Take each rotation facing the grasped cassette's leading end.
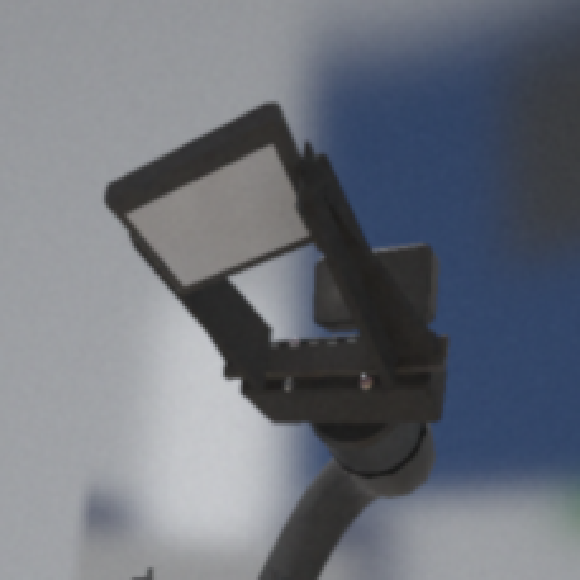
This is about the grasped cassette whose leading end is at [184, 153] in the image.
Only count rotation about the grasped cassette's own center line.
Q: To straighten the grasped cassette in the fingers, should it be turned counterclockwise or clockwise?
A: clockwise
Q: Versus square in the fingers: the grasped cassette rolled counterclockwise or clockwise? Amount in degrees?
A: 16° counterclockwise
